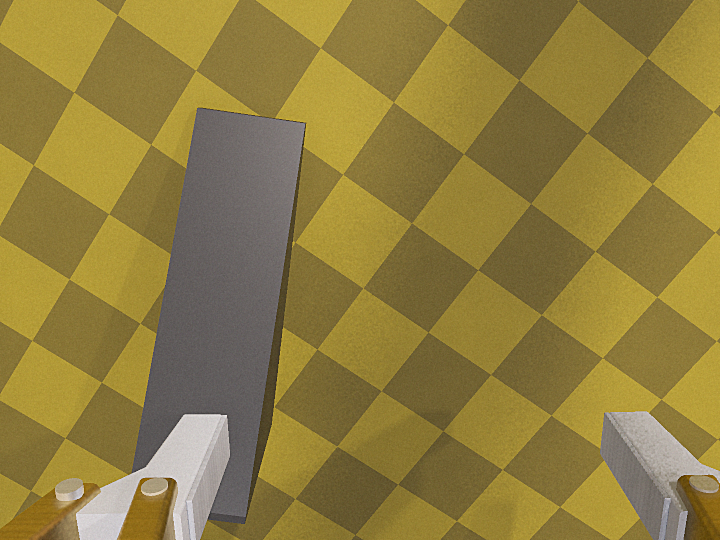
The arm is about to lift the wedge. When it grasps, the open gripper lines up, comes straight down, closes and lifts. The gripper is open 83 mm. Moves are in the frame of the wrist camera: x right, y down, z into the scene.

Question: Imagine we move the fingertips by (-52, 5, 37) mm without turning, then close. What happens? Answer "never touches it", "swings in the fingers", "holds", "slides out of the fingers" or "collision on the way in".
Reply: holds
